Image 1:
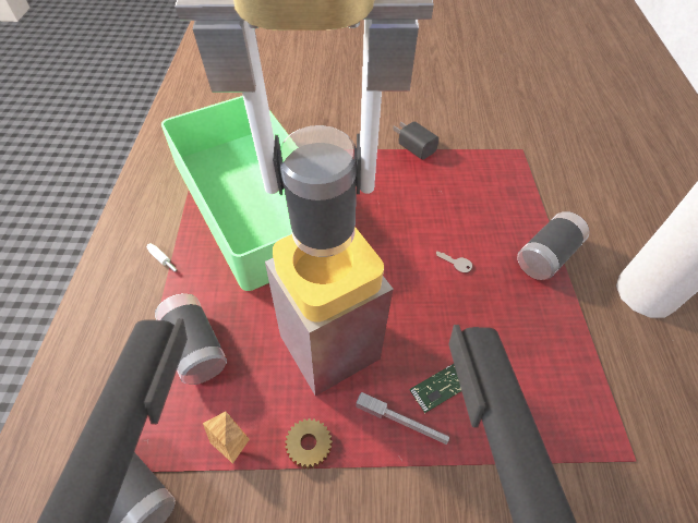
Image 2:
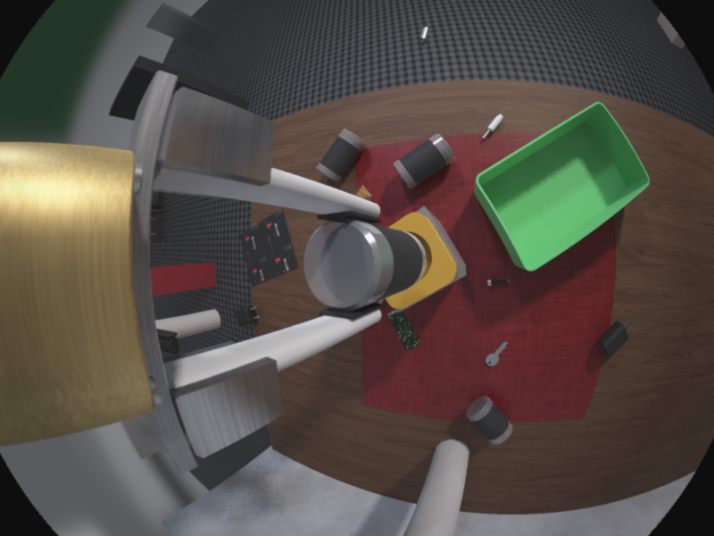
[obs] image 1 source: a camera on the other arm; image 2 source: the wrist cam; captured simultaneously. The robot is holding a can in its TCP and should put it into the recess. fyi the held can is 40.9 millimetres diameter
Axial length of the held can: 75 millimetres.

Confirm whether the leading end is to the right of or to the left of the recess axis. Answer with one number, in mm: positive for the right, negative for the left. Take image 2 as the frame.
2
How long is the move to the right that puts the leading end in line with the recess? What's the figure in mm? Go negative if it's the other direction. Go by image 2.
-2
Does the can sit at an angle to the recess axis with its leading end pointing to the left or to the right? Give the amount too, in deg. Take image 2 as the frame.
right, 6°
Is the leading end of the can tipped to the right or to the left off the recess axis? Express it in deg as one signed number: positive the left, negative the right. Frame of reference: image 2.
-6
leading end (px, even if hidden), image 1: (323, 231)
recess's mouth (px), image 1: (323, 258)
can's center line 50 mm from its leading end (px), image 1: (319, 182)
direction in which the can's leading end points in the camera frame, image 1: [0.00, 0.51, 0.86]
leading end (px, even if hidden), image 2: (398, 260)
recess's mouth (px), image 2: (405, 257)
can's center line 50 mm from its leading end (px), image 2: (363, 263)
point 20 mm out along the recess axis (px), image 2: (399, 258)
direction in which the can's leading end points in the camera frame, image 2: [0.52, -0.05, 0.85]
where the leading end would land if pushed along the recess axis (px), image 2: (407, 258)
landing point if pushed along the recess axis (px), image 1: (324, 257)
